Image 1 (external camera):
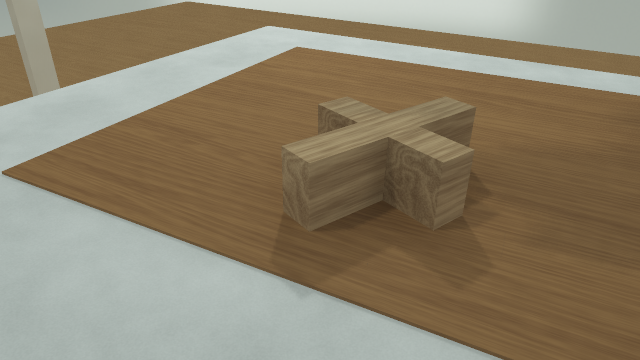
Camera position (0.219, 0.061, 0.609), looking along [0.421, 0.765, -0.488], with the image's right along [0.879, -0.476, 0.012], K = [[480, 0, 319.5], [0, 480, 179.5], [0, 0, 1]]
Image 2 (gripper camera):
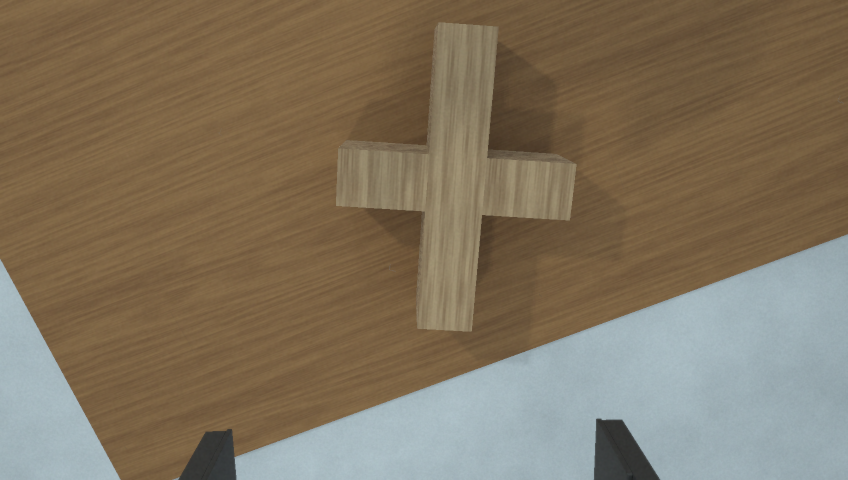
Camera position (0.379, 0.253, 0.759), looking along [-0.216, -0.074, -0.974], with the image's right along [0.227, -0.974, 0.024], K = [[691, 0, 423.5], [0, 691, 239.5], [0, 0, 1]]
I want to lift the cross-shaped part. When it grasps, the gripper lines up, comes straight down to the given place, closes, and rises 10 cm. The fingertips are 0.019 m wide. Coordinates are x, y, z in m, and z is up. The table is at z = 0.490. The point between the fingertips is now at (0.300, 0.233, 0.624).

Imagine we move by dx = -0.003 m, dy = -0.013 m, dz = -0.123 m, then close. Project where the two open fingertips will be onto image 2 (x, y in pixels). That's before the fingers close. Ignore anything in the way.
(342, 310) and (540, 305)

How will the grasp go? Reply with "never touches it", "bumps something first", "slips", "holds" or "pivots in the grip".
holds

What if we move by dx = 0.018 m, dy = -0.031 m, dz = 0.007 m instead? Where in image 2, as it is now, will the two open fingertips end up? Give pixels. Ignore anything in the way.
(395, 439) and (774, 427)
